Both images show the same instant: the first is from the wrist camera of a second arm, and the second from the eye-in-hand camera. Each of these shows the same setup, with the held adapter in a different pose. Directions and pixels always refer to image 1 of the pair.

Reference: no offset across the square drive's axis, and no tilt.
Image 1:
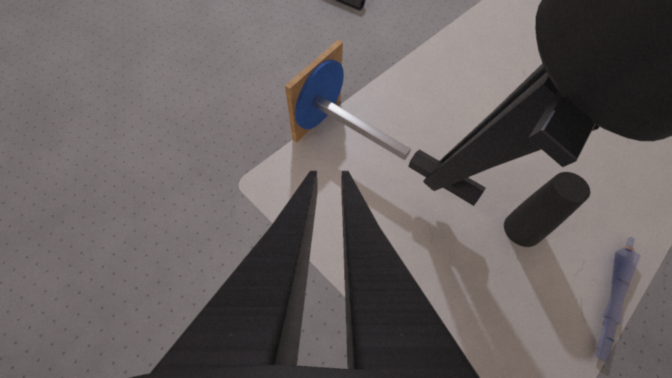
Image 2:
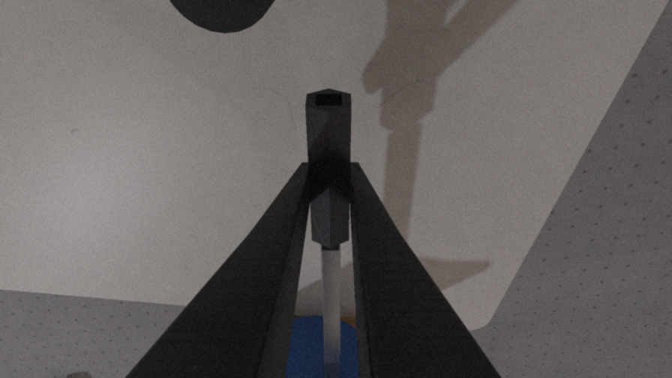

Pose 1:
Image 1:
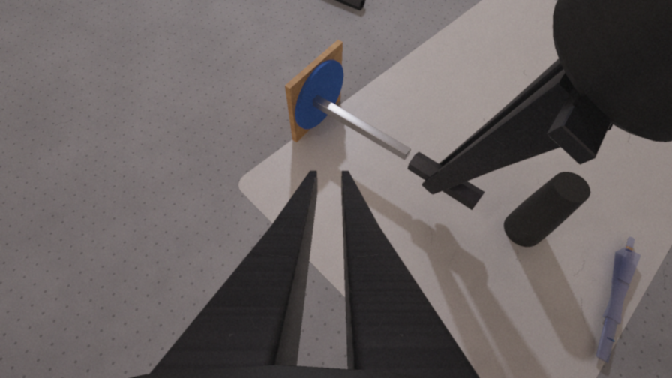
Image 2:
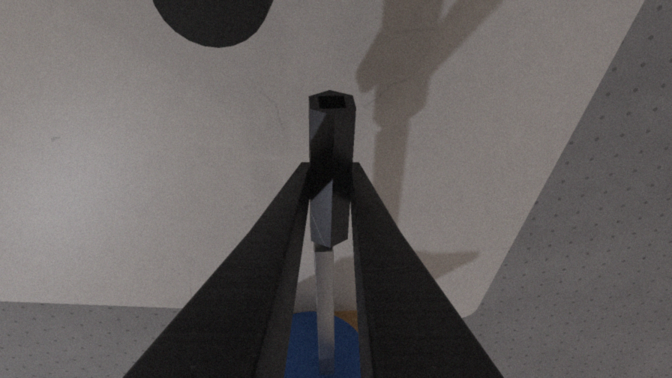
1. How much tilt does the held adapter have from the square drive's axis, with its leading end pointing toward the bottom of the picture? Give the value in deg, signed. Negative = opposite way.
-1
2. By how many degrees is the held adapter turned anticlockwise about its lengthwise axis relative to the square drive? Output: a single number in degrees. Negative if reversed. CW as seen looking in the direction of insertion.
+3
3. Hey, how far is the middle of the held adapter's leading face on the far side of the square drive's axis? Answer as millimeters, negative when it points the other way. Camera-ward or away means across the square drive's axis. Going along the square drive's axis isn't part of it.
-0.9
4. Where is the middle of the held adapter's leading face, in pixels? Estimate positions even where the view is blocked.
(412, 160)
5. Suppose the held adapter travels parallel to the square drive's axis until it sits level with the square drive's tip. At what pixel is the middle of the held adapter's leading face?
(406, 156)

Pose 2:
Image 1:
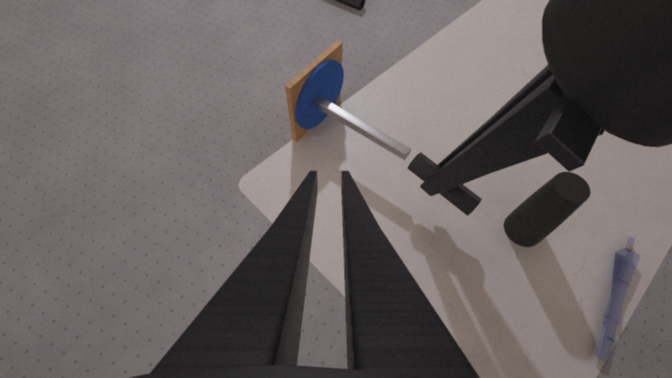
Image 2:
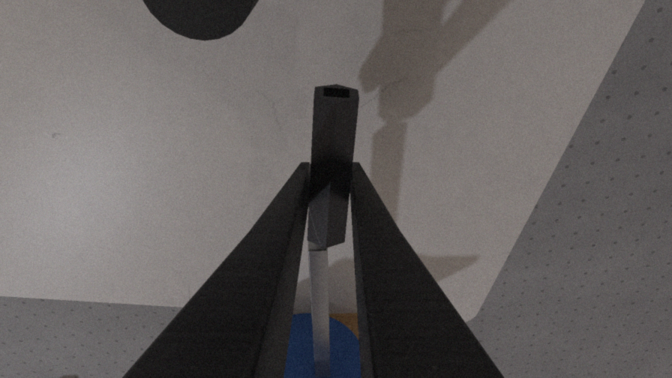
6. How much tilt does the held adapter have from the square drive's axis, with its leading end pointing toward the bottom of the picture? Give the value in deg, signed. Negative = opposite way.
-7
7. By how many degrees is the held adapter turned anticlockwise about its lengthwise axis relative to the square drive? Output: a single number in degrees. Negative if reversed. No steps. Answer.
-2
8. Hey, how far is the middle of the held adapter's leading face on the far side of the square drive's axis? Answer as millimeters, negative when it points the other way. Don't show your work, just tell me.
-3.3
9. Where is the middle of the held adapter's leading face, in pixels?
(413, 160)
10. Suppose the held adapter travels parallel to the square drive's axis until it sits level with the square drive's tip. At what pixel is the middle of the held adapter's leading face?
(406, 155)
